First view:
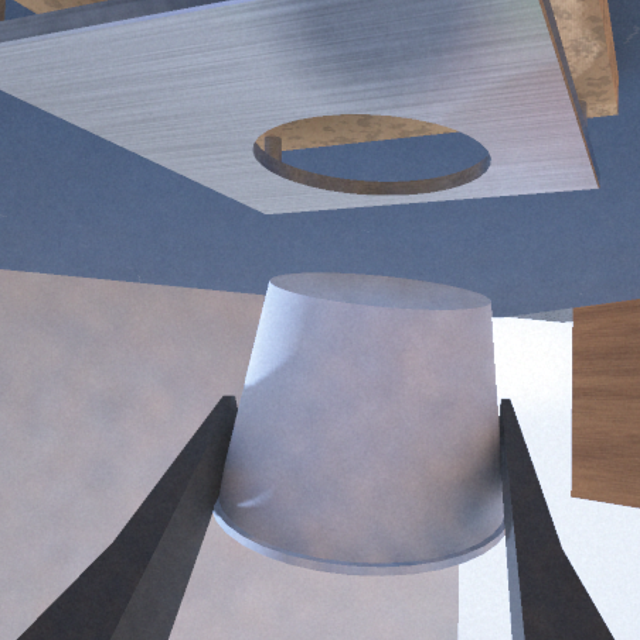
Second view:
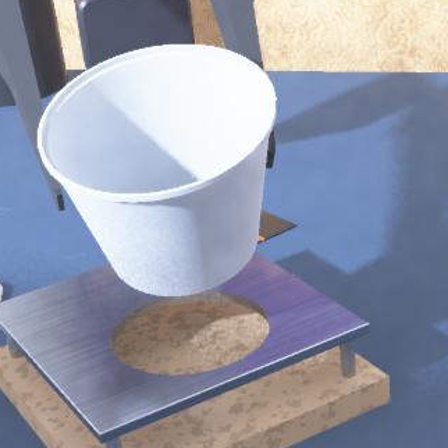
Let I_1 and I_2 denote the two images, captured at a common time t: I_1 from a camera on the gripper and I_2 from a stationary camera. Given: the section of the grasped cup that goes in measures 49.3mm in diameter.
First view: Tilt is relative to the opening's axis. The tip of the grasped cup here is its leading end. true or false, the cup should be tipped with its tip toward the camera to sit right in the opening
false
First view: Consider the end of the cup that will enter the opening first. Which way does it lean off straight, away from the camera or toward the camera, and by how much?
Toward the camera, 17°
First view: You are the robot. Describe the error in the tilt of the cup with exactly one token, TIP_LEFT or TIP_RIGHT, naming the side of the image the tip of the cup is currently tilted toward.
TIP_RIGHT
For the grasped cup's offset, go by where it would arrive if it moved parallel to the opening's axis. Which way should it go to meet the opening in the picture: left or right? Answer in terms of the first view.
Left
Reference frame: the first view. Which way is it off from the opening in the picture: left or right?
Right
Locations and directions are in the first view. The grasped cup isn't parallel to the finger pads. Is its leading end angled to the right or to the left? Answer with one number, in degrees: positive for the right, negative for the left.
6
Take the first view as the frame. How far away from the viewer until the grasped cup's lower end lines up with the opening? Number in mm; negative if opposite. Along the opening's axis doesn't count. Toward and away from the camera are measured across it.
5.3
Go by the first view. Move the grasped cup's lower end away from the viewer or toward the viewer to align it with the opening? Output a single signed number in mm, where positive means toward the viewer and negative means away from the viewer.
-5.3
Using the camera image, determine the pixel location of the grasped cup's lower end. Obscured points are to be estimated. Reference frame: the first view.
(382, 289)
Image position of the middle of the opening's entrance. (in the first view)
(373, 161)
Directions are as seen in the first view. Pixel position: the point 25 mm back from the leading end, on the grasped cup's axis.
(373, 395)
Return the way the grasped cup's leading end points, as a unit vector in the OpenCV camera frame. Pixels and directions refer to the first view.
[0.11, -0.96, -0.27]
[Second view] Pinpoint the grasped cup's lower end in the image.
(183, 242)
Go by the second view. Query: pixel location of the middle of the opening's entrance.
(189, 330)
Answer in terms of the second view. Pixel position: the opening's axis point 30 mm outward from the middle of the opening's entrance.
(178, 251)
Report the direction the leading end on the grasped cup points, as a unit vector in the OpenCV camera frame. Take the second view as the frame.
[0.17, 0.65, 0.74]
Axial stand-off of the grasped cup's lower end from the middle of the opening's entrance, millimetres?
30.6 mm
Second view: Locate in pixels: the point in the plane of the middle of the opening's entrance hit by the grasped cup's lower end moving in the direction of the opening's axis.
(195, 322)
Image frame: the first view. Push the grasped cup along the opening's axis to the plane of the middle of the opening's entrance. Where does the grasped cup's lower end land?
(384, 154)
